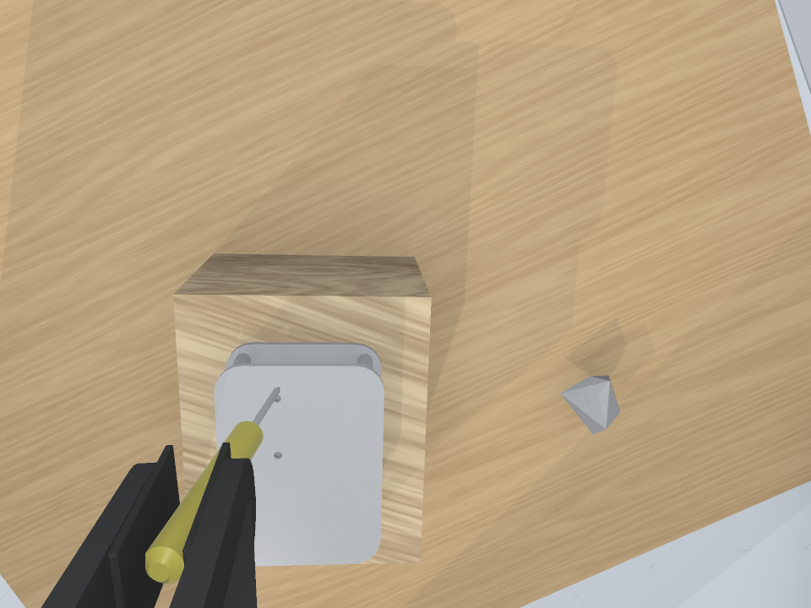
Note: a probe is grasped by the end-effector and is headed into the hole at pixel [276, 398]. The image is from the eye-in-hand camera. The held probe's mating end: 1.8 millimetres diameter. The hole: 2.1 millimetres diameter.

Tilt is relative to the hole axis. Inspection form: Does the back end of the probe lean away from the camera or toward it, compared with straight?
The back end leans 3° away from the camera.
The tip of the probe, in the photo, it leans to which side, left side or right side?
right
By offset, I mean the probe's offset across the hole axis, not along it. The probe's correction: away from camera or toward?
Away from the camera.
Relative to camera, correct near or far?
Far
